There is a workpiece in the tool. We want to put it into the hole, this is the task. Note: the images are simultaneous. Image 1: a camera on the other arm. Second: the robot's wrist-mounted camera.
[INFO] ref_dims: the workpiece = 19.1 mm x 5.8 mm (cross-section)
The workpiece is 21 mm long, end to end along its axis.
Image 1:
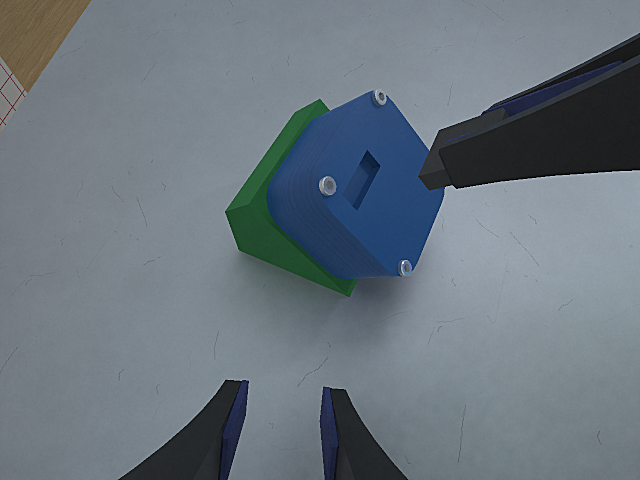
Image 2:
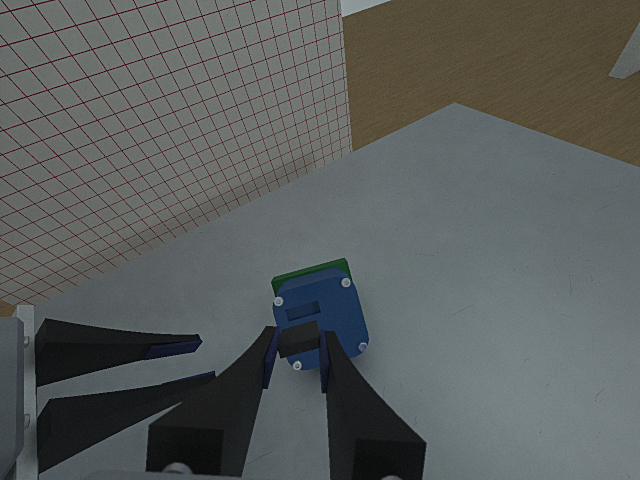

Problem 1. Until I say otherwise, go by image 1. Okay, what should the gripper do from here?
It's lined up and straight, so slide it straight in.
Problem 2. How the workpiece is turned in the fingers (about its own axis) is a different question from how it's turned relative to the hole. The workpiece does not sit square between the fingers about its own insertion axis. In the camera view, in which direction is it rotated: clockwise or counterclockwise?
Counterclockwise
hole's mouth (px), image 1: (362, 179)
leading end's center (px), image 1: (432, 160)
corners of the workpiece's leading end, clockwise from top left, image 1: (437, 133), (445, 144), (426, 187), (418, 176)
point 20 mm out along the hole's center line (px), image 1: (409, 166)
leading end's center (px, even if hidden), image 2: (300, 329)
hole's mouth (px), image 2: (303, 311)
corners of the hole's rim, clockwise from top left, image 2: (285, 309), (317, 300), (320, 312), (288, 321)
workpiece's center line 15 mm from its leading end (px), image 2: (299, 342)
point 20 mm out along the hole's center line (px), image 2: (302, 323)
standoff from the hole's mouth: 29 mm
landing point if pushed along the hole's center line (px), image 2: (301, 310)
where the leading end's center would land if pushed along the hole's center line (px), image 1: (360, 180)
